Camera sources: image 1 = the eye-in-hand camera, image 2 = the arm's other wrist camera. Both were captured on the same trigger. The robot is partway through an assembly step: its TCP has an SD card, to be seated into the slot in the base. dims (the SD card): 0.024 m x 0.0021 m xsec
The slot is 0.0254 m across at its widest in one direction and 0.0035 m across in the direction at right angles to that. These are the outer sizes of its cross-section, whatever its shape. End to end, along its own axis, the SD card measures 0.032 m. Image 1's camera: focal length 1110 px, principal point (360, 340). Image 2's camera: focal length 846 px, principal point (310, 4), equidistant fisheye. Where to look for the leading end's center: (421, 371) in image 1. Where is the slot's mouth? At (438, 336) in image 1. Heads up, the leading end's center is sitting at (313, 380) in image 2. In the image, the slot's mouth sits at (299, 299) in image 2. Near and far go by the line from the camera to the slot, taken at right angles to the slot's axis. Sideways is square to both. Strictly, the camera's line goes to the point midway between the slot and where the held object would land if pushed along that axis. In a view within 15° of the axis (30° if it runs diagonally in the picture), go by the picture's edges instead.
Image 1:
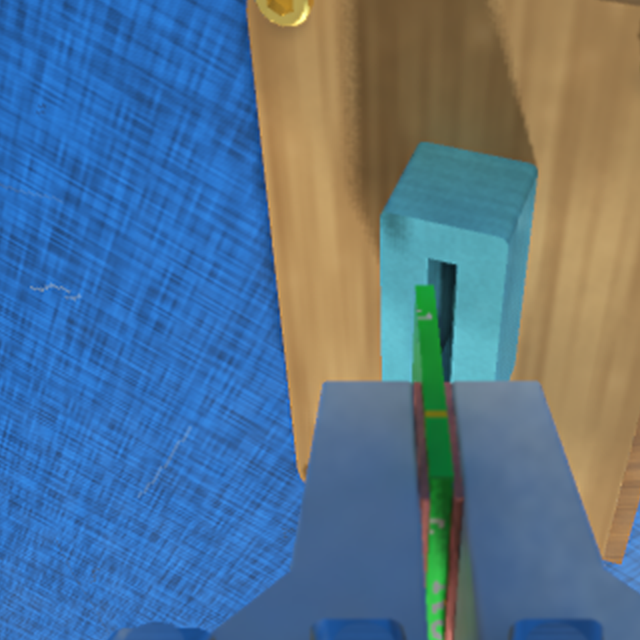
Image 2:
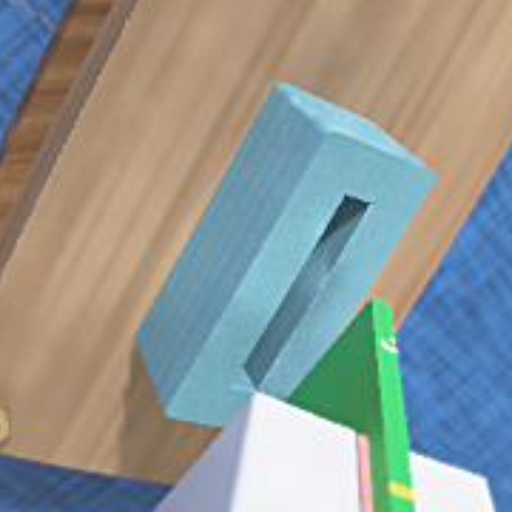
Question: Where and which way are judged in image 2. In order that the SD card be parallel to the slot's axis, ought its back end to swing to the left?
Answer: no

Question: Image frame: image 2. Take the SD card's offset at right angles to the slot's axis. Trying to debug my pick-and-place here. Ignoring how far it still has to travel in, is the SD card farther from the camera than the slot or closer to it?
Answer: Farther
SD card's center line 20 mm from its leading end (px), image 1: (429, 487)
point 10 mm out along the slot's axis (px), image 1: (413, 394)
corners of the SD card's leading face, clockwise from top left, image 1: (415, 284), (433, 284), (426, 450), (409, 450)
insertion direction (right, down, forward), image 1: [0.34, -0.70, 0.63]
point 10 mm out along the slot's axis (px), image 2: (340, 355)
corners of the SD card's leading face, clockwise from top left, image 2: (371, 295), (390, 304), (263, 451), (245, 444)
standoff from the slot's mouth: 9 mm
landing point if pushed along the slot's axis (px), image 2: (277, 326)
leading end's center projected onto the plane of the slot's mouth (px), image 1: (444, 316)
